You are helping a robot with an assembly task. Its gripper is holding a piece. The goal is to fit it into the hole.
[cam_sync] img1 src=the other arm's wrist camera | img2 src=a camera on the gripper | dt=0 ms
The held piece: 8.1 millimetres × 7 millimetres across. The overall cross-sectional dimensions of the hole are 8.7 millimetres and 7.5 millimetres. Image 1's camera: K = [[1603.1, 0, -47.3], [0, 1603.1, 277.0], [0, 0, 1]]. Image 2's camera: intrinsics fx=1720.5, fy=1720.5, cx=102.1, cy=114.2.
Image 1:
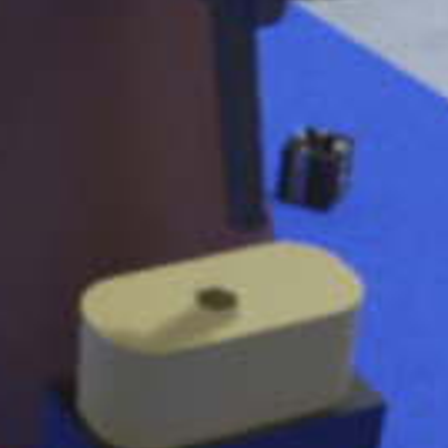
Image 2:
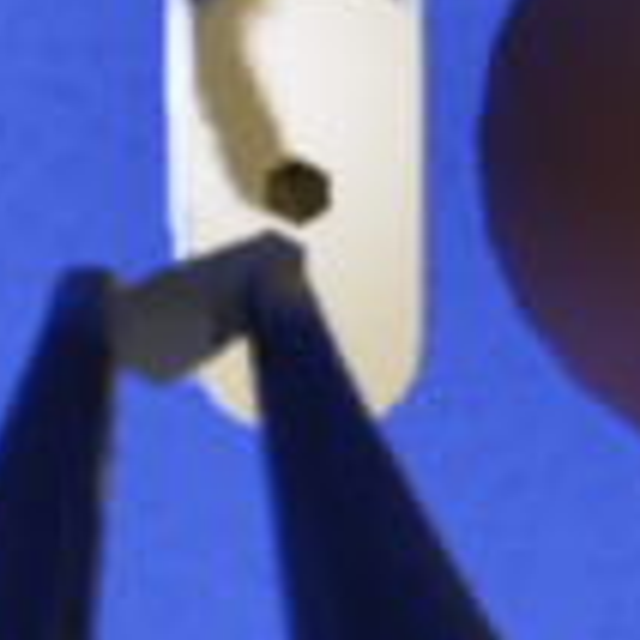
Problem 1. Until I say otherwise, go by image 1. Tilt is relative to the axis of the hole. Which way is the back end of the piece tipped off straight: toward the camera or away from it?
The back end is tipped toward the camera.
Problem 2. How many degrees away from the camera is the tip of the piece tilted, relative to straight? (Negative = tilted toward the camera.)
15°
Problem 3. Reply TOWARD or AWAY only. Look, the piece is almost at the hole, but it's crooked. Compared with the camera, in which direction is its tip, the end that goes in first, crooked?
AWAY
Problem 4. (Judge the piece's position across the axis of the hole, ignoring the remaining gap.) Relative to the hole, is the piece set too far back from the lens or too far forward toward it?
Too far forward toward the lens, 2 mm.
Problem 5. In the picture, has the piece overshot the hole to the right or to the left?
It has overshot to the right.
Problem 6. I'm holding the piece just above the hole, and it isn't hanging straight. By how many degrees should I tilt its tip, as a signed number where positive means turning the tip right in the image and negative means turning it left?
-7°
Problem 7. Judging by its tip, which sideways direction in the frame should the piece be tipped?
Left
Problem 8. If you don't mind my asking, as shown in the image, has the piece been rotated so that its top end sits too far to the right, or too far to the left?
Its top end sits 7° too far to the left.
